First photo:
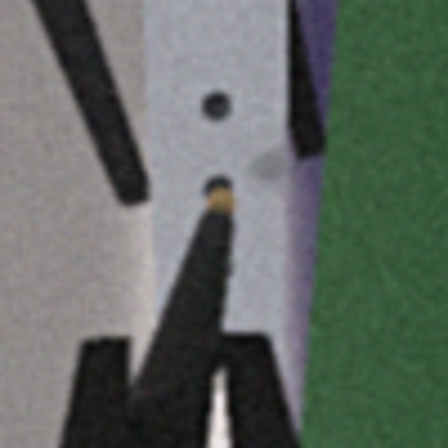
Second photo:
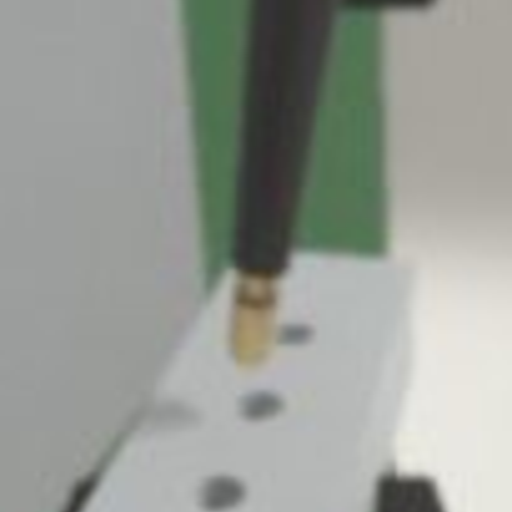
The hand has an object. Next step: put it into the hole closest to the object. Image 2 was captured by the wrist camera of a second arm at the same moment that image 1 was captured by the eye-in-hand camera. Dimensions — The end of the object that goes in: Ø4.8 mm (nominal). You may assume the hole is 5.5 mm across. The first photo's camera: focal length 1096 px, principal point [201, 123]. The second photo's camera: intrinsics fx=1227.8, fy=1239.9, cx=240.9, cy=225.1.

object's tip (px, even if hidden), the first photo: [223, 198]
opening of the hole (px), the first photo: [219, 190]
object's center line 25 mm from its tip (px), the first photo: [207, 262]
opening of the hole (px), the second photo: [257, 404]
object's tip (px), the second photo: [248, 357]
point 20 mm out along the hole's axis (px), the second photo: [249, 237]
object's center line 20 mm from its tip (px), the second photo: [269, 188]
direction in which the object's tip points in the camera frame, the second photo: [-0.10, 0.88, 0.47]
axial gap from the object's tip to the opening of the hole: 6.6 mm
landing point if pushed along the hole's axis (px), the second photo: [250, 410]
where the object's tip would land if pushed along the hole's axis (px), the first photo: [221, 183]
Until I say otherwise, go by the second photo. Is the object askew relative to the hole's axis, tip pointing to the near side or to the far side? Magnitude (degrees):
3° to the far side
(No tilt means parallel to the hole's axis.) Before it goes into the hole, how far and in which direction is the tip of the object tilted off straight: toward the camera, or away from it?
3° away from the camera
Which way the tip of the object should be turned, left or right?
It should be turned to the right.
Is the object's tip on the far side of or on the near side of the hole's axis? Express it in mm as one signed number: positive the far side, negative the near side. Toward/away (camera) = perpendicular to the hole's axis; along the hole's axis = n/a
-1.1
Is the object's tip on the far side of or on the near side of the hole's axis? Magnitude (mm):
1.1 mm to the near side
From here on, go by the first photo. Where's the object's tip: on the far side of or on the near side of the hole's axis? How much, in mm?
1.2 mm to the near side
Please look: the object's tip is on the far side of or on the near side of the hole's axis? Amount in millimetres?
1.2 mm to the near side
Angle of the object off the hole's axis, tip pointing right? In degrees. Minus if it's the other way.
9
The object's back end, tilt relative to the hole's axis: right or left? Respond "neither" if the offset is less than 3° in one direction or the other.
left
